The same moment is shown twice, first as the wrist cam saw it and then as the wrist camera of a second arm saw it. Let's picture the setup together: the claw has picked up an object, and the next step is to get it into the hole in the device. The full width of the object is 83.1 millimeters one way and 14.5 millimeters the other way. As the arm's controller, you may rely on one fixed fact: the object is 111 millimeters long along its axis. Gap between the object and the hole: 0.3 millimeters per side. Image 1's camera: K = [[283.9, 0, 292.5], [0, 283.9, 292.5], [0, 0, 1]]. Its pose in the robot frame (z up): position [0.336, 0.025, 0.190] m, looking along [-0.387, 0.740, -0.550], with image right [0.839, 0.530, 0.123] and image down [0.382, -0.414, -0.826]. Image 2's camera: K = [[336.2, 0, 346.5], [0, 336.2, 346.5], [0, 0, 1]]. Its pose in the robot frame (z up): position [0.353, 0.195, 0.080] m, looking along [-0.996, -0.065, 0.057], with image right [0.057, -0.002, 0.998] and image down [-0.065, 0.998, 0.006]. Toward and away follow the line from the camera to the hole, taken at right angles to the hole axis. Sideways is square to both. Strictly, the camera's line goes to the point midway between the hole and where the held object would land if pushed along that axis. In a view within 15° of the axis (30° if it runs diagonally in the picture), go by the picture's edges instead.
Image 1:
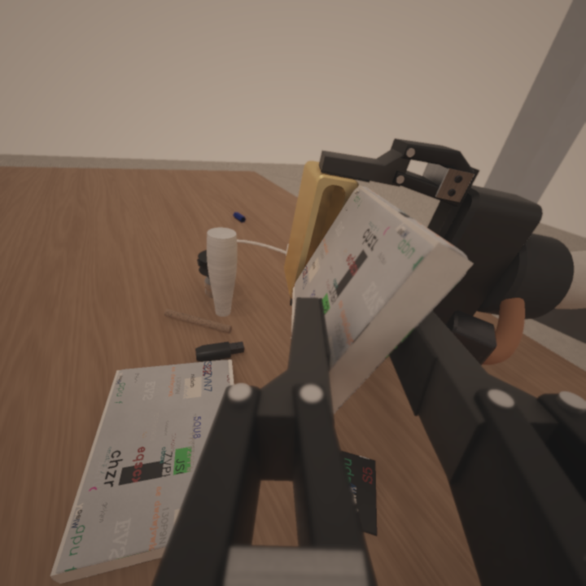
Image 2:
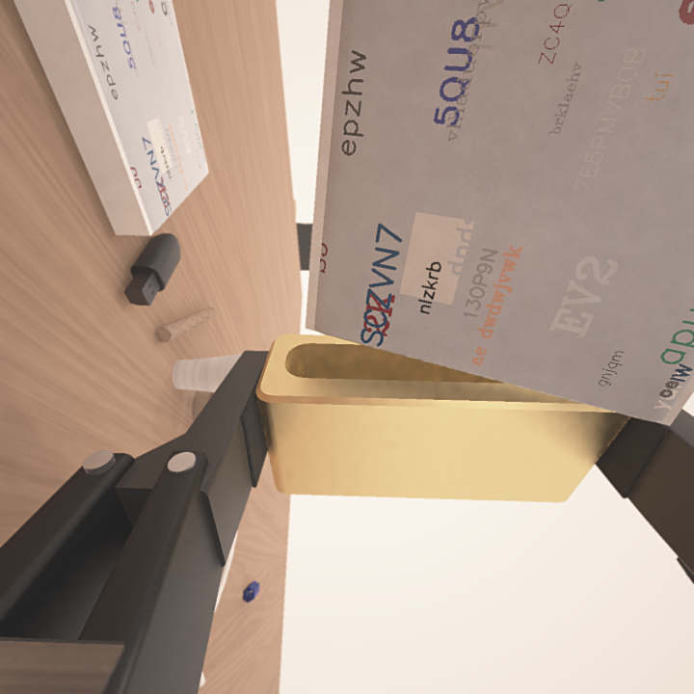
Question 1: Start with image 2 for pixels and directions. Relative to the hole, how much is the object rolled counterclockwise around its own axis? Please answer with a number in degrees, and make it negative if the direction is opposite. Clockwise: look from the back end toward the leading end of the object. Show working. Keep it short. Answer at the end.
Across its leading end, its midline runs from [316, 321] to [659, 410]
Matched to the hole, that would run from [301, 340] to [624, 378]
So it's rolled about 19° clockwise
=> -19
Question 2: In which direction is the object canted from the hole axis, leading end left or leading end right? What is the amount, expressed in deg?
Left, 2 degrees
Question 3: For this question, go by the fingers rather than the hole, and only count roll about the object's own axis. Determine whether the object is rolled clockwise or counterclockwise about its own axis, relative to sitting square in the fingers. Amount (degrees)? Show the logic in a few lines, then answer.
Across its leading end, its midline runs from [316, 321] to [659, 410]
Square in the fingers, that would run from [300, 354] to [604, 365]
So it's rolled about 29° clockwise
=> Clockwise, 29 degrees
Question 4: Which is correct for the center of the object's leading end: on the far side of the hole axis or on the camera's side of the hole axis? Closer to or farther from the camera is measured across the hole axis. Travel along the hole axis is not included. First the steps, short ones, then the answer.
Image 2: leading end at [466, 360], hole at [439, 362]
Image 1: leading end at [331, 245], hole at [319, 246]
Let g be the gap along the axis, d the offset away from image 2's camera, and s the offset to the right in image 2
s ≈ 6.5 mm
In image 2 it looks 2.1 mm out along the axis: 0.79 g + 0.61 d - 0.03 s = 2.1
In image 1 it looks 2.4 mm out along the axis: 0.5 g - 0.73 d - 0.46 s = 2.4
Solving: g = 5.6 mm, d = -3.5 mm
=> Camera's side
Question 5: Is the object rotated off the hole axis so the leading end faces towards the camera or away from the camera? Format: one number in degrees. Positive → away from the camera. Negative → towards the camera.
-12
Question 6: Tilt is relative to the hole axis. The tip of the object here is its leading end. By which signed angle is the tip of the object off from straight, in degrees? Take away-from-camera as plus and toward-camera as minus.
-12°
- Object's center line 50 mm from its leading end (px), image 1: [341, 276]
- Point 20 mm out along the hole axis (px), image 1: [326, 261]
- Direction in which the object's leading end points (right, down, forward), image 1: [0.02, -0.47, 0.88]
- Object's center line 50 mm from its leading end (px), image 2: [543, 122]
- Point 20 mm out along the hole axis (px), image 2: [454, 297]
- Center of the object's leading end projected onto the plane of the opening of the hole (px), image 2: [461, 377]
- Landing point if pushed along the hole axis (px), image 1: [329, 241]
